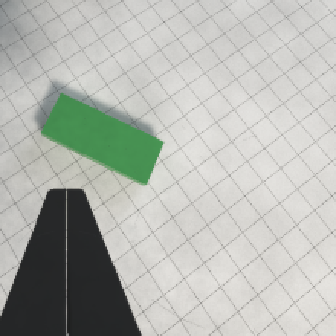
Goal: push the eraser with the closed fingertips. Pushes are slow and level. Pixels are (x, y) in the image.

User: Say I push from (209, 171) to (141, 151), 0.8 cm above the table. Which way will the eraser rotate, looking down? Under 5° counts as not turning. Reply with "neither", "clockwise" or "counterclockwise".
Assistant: neither
